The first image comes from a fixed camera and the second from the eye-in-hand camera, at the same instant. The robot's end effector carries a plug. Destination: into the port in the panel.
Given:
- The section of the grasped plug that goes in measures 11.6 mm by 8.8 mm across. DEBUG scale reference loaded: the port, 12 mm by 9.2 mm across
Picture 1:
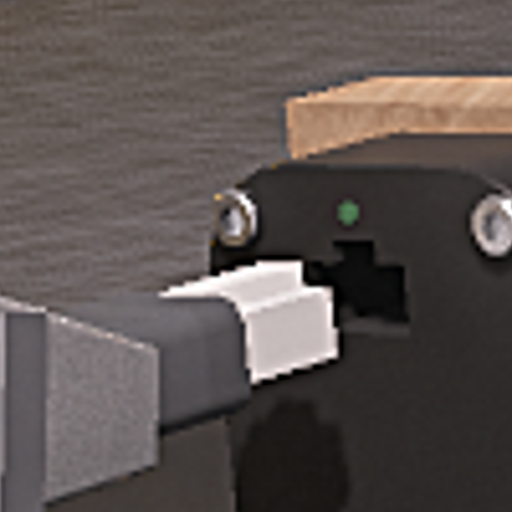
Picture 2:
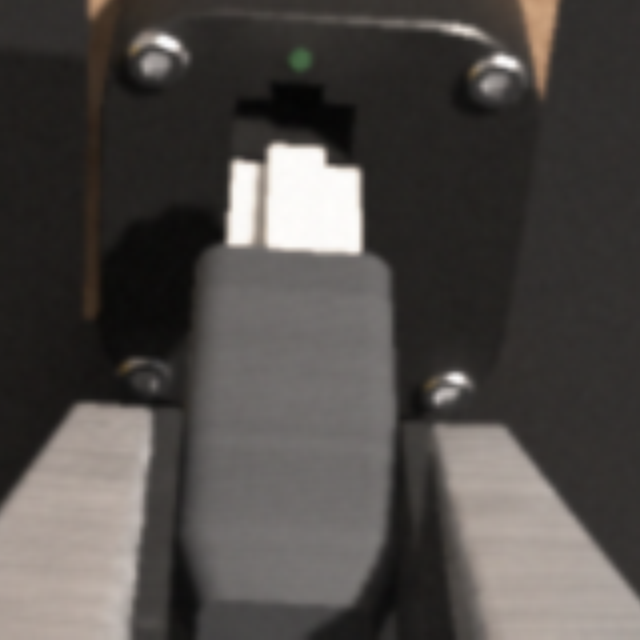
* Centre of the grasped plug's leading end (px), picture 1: [289, 319]
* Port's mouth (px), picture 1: [359, 298]
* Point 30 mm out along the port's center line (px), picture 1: [153, 361]
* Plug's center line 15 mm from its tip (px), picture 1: [184, 351]
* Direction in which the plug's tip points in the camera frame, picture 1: [0.56, -0.18, 0.81]
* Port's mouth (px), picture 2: [293, 129]
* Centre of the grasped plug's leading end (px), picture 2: [293, 192]
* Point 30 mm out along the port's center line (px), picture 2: [291, 326]
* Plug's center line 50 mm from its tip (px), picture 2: [284, 589]
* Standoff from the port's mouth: 10.5 mm
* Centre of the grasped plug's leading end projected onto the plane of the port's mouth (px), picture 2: [294, 129]
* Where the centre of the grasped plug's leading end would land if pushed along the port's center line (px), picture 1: [359, 298]
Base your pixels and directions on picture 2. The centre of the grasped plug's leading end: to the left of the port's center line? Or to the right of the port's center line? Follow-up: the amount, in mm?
Right, 0.1 mm
